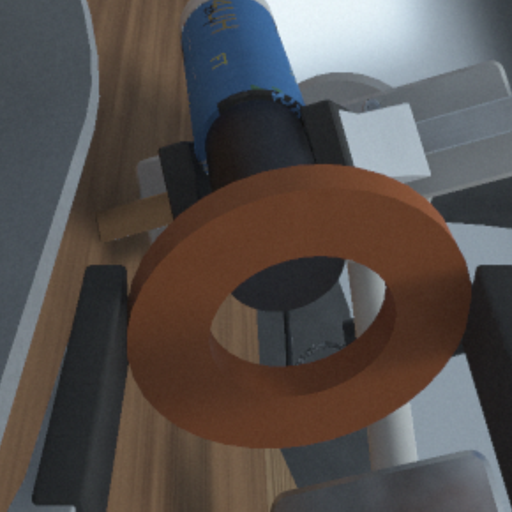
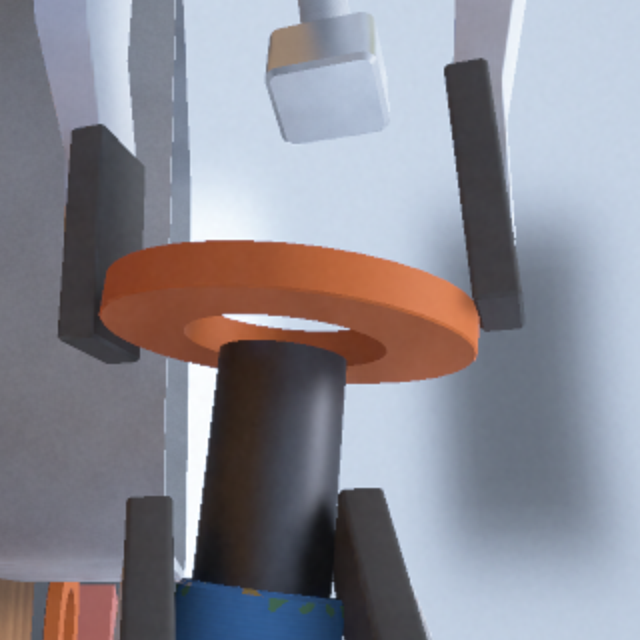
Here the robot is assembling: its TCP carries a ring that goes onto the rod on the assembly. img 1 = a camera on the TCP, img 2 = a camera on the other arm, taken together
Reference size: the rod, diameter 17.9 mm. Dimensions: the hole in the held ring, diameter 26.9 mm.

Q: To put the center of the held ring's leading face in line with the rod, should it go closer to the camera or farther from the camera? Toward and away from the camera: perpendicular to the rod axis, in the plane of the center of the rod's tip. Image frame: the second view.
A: farther
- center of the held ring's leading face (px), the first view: [297, 300]
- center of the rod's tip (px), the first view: [285, 265]
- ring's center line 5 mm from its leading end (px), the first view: [303, 327]
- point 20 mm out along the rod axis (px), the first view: [314, 385]
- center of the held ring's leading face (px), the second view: [284, 343]
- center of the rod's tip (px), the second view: [282, 356]
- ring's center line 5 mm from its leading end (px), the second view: [287, 306]
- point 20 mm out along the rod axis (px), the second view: [295, 223]
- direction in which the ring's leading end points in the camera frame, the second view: [-0.12, 0.92, -0.38]
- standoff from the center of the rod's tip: 0.0002 m
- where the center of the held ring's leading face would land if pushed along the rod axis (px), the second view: [283, 344]
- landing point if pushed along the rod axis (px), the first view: [296, 299]

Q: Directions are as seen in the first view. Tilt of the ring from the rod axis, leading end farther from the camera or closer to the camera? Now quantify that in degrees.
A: 0°

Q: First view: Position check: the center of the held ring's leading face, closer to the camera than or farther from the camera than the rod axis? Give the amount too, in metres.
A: farther, 0.0072 m

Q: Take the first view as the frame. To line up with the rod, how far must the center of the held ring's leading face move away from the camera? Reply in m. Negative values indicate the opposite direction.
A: -0.0072
